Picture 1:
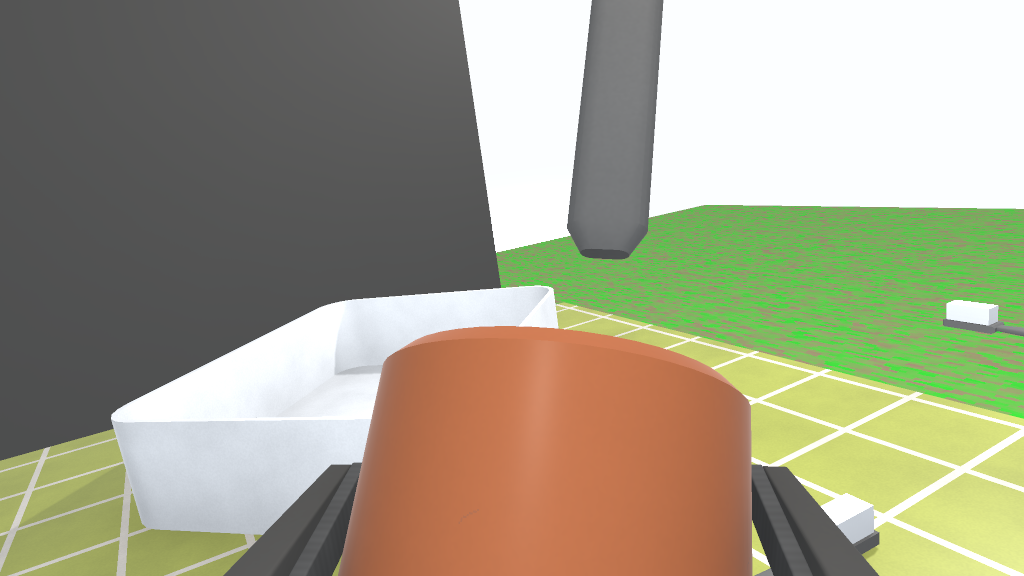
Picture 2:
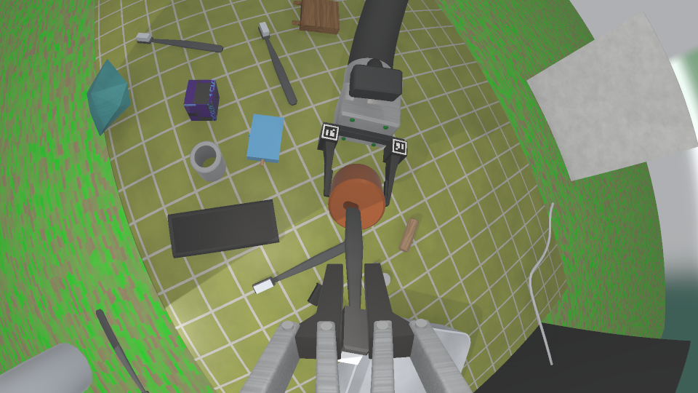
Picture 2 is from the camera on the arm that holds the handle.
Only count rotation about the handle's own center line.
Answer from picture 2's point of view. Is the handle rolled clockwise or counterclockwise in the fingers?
clockwise

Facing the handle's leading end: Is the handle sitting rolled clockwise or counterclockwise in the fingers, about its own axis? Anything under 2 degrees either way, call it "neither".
counterclockwise

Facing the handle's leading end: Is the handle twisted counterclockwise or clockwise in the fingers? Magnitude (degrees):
counterclockwise, 18 degrees

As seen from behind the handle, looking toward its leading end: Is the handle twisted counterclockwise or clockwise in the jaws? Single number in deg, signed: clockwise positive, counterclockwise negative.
18
